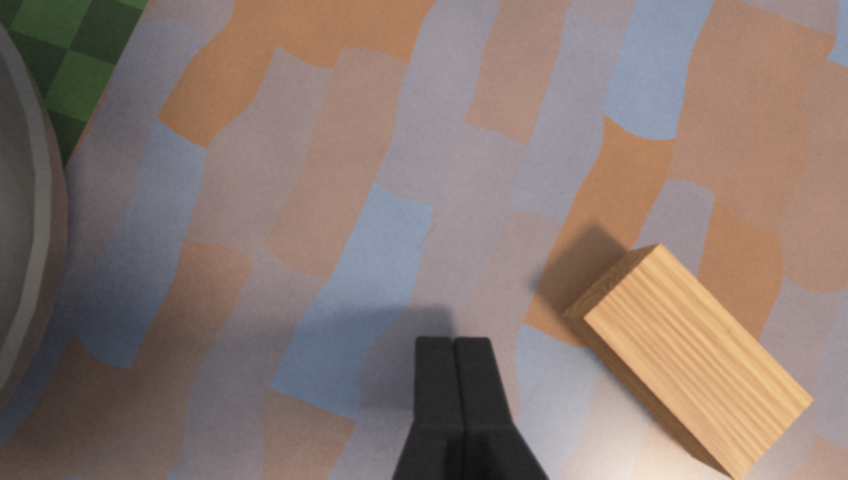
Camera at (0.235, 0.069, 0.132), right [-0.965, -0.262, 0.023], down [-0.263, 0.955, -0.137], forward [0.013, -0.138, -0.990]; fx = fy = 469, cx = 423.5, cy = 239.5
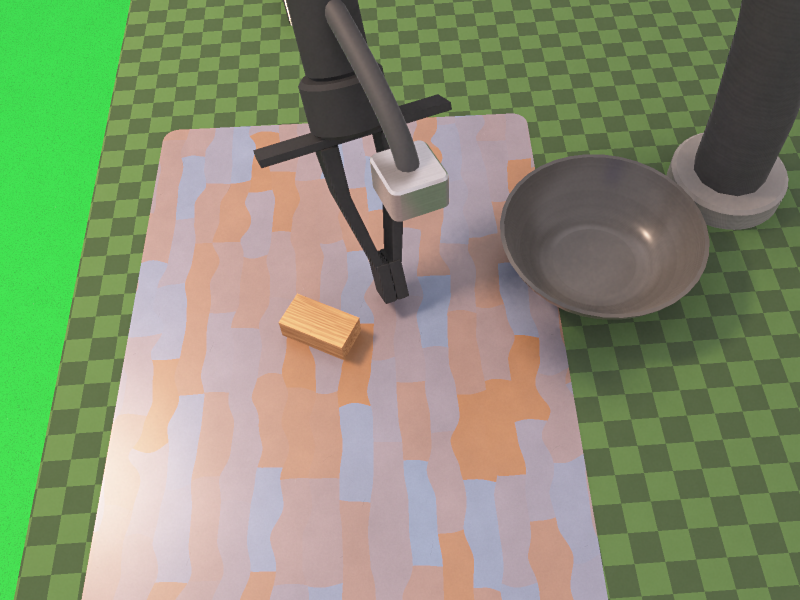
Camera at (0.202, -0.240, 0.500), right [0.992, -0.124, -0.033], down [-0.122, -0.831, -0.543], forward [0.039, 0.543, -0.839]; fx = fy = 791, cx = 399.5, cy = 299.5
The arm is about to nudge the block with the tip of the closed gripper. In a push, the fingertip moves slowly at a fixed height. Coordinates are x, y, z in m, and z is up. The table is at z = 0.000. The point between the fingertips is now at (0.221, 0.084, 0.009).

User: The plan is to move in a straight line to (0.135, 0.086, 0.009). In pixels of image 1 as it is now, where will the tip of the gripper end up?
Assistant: (777, 474)

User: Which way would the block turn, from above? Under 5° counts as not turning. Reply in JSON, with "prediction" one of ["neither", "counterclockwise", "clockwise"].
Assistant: {"prediction": "counterclockwise"}

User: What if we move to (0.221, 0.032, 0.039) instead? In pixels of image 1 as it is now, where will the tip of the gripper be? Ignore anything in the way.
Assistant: (523, 151)
